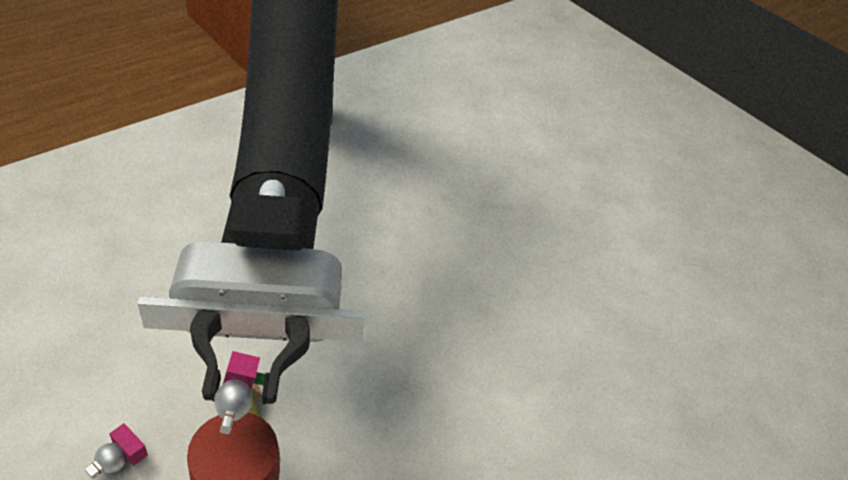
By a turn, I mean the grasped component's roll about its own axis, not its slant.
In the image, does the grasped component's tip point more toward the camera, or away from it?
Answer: toward

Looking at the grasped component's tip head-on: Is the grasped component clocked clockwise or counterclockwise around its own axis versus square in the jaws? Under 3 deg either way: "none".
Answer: clockwise

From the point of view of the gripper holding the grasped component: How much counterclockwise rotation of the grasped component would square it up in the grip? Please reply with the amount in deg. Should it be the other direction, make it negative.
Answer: -13.1
